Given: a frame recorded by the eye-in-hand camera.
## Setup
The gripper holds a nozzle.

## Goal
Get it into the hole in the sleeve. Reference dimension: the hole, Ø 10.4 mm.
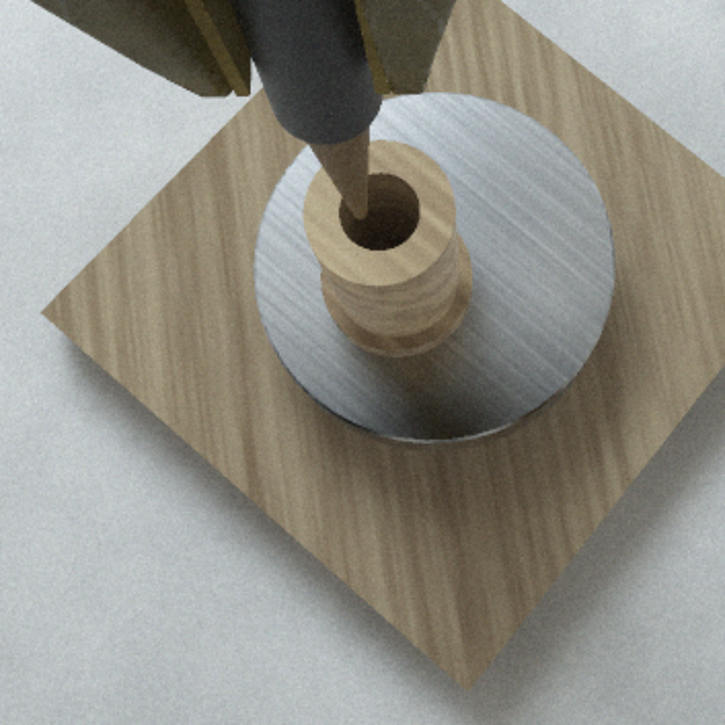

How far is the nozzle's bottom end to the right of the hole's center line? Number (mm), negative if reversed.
-2

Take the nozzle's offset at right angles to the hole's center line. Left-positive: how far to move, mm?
-2 mm

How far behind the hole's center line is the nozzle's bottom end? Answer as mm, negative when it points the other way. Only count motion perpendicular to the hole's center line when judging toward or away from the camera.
-3
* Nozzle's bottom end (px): (360, 213)
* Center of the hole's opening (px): (379, 211)
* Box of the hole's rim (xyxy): [339, 173, 420, 250]
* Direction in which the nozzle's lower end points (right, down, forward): [-0.08, 0.33, 0.94]
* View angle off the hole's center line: 15.9°
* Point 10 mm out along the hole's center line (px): (373, 189)
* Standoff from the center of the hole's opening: 11 mm
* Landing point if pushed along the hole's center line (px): (367, 235)
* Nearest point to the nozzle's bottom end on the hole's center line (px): (373, 187)
